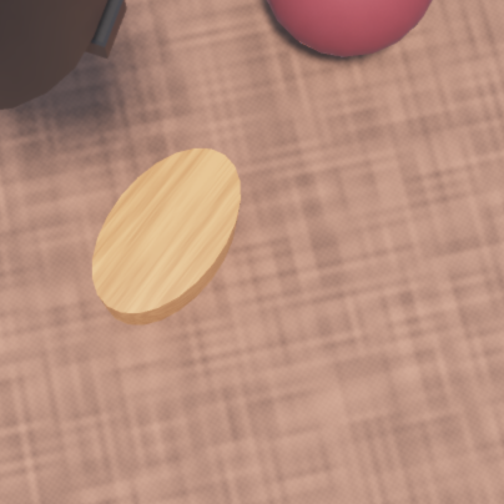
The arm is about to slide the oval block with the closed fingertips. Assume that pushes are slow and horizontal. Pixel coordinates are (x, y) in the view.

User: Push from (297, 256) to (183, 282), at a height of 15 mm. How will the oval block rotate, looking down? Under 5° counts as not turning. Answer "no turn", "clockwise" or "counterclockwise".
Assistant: clockwise
